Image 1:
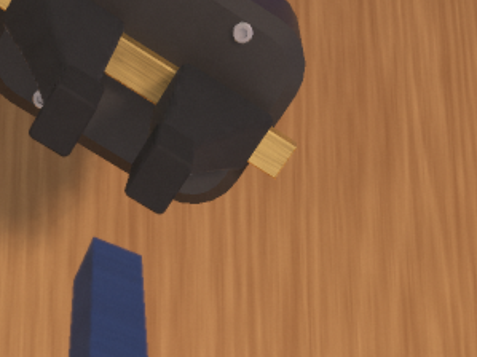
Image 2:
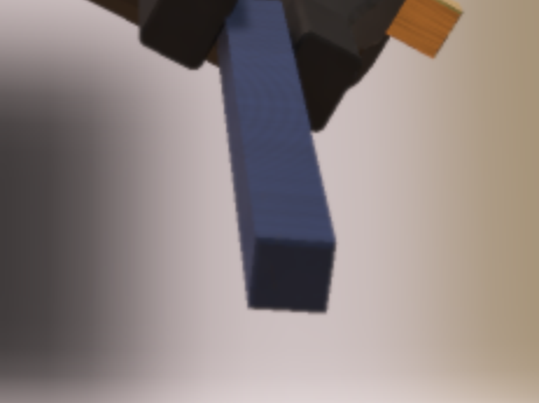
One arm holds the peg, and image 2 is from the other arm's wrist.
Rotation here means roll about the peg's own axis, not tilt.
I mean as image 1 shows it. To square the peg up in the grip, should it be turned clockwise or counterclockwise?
Counterclockwise

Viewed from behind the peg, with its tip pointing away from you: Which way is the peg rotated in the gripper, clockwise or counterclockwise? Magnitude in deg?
Clockwise, 23°
